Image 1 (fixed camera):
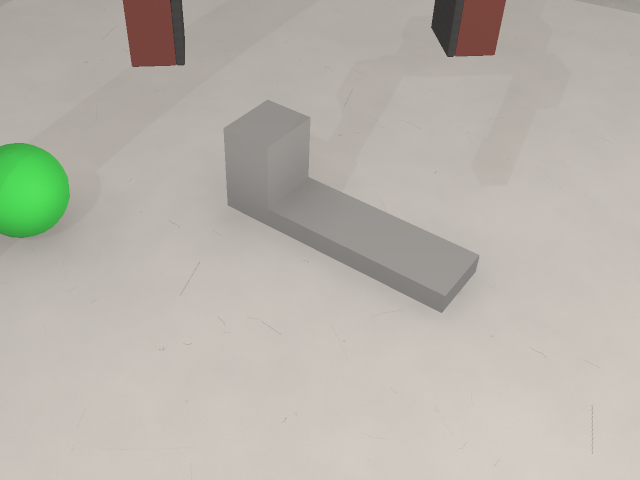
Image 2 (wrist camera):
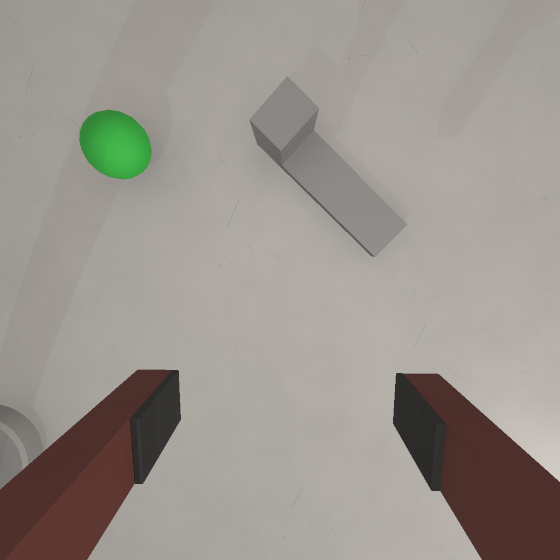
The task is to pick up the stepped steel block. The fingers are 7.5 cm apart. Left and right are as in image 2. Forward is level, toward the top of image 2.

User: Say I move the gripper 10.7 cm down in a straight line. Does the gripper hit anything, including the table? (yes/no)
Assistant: no
